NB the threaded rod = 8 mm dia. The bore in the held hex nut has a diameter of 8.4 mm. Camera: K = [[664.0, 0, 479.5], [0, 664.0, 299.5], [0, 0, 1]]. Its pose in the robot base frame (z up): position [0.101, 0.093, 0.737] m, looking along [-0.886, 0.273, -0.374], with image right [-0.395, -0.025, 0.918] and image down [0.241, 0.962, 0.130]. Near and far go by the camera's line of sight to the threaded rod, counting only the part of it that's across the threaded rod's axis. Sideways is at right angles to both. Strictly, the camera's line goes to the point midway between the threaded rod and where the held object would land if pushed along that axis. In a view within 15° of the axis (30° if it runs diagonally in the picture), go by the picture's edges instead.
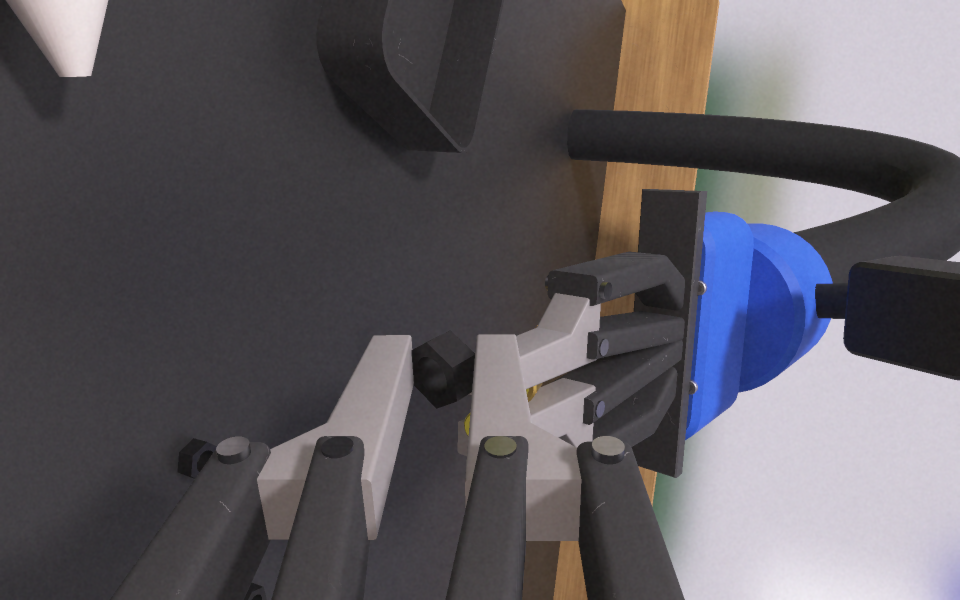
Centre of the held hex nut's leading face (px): (455, 362)
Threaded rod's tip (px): (480, 428)
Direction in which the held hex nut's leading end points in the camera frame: [0.67, -0.34, 0.66]
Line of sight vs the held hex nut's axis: 53 degrees
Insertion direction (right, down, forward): [0.33, -0.25, 0.91]
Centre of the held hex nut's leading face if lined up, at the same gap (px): (473, 437)
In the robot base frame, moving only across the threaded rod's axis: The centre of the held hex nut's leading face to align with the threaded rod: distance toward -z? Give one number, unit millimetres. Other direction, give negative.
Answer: -4
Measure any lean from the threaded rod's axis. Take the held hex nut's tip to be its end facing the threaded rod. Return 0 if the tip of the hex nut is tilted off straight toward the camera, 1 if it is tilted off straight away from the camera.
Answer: 0
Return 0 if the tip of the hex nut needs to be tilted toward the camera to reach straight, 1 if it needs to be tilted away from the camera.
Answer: 1
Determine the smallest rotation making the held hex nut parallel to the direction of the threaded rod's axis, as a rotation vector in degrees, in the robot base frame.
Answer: [1, -23, -10]
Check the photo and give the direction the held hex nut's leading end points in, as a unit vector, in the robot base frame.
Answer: [-0.93, -0.16, 0.32]
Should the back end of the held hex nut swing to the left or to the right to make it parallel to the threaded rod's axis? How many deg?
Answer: 12 degrees right
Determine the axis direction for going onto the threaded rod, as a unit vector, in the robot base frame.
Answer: [-1.00, 0.00, -0.07]
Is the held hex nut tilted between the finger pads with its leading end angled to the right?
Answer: Yes
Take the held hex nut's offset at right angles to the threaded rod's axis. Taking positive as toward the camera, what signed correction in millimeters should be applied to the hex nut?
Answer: -10 mm
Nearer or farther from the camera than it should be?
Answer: nearer
